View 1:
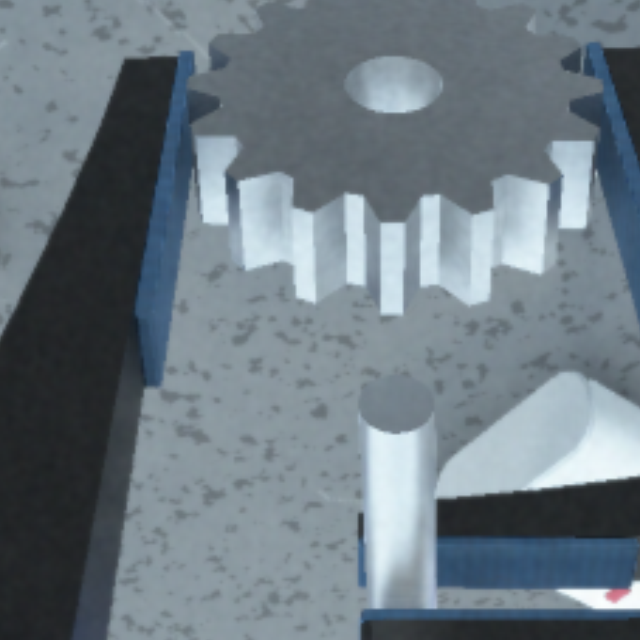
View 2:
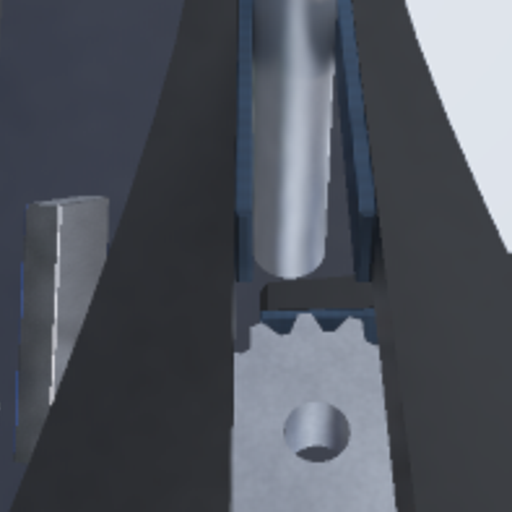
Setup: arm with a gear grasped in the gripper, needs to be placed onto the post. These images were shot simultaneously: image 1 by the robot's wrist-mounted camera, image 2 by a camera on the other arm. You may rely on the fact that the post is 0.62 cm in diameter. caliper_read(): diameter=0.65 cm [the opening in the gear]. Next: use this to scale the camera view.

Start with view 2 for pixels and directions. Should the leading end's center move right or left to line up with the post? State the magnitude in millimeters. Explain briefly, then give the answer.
Leading end at [317, 431], post at [288, 248]
Gap along the axis ≈ 25.9 mm
Pushed straight on, it lands at [325, 250]
Its miss has a component of 37.2 px right
Scale that way ≈ 11.7 px/mm
Offset = 37.2 / 11.7 = 3.2 mm
So: 3.2 mm left

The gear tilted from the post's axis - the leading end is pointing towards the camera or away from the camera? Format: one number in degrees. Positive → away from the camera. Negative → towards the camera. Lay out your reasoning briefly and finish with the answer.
Leading end at [317, 431]
10 mm back along its center line: [317, 492]
If it were straight, that would be at [314, 490]
The difference has a component of 1.8 px towards the camera
At about 9.49 px/mm, that's 1.8 / 9.49 = 0.2 mm
Its back end leans asin(0.2 / 10) = 1° that way, so its leading end points away from the camera
So: 1

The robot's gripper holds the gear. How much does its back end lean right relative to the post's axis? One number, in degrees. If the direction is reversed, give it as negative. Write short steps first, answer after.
Leading end at [317, 431]
10 mm back along its center line: [317, 492]
If it were straight, that would be at [314, 490]
The difference has a component of 3.6 px right
At about 9.87 px/mm, that's 3.6 / 9.87 = 0.4 mm
Its back end leans asin(0.4 / 10) = 2° that way, so its leading end points left
So: 2
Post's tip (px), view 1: [396, 403]
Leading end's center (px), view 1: [393, 168]
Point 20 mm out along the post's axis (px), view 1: [390, 207]
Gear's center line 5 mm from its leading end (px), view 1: [393, 109]
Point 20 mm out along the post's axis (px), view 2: [285, 391]
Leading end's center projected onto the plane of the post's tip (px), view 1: [400, 434]

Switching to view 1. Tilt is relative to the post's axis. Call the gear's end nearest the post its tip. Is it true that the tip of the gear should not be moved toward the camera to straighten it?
No

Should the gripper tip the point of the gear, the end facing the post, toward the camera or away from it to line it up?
Toward the camera
